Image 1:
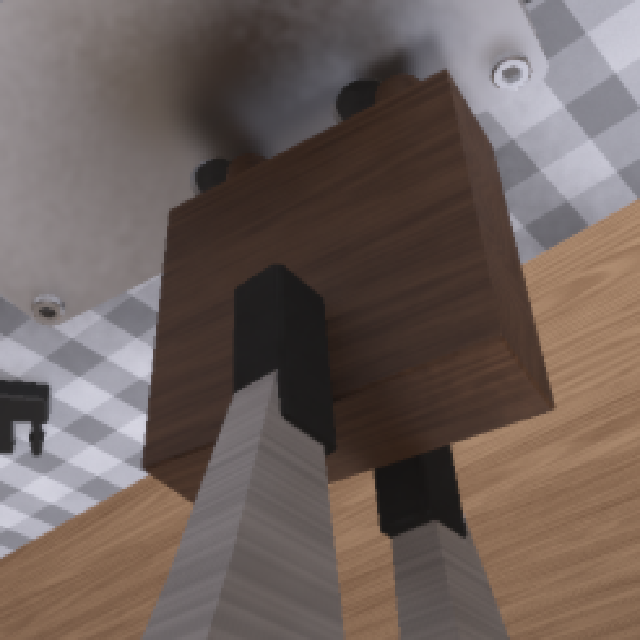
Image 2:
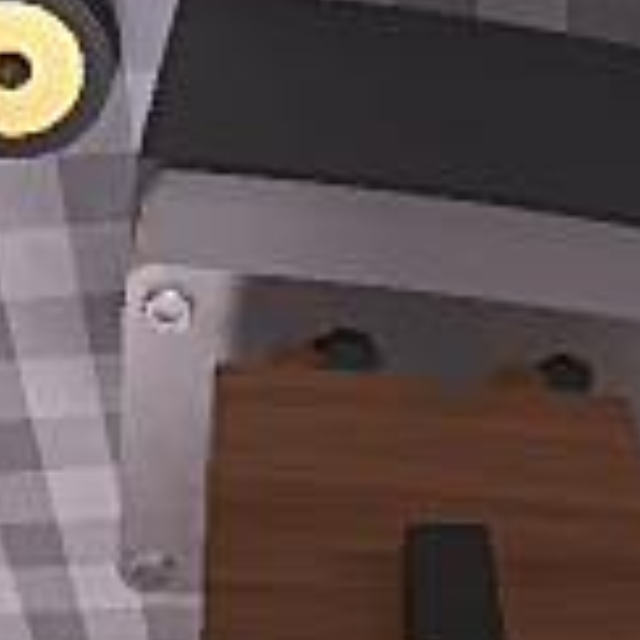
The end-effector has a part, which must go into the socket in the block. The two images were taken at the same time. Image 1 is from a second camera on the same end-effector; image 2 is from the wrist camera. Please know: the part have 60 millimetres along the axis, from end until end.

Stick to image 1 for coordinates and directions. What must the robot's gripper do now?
Move the part 5.7 mm left and 3.0 mm away from the camera. Then guide it straight in.
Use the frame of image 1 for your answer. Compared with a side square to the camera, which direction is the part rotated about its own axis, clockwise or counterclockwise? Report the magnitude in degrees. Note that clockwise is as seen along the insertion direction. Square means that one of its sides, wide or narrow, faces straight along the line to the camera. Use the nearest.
counterclockwise, 28.3 degrees
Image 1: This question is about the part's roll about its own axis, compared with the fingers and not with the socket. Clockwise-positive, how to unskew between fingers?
-7.6°
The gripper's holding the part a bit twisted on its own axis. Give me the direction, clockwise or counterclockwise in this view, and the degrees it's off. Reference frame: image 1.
Clockwise, 7.6°
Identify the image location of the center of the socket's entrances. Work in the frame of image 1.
(289, 145)
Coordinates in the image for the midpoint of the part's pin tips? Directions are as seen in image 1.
(323, 133)
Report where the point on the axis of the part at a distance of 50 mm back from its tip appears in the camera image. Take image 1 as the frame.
(336, 376)
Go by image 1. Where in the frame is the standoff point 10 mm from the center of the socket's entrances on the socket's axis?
(292, 184)
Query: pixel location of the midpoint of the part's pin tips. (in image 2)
(406, 376)
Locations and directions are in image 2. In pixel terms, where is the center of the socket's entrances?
(454, 374)
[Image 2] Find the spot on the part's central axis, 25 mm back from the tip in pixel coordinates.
(427, 511)
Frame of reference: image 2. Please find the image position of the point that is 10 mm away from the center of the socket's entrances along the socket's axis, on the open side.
(462, 423)
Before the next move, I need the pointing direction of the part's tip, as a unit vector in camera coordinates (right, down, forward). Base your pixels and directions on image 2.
[-0.07, -0.75, 0.65]
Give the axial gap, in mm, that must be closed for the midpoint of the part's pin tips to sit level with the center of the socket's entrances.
1.5 mm
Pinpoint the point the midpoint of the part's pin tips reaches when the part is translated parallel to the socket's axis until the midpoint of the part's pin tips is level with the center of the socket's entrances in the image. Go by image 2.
(405, 369)
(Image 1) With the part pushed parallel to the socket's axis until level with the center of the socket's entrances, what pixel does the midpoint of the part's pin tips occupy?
(322, 128)
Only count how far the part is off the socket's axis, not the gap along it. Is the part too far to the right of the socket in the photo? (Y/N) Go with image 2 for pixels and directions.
N
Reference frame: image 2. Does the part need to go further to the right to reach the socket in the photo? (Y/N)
Y
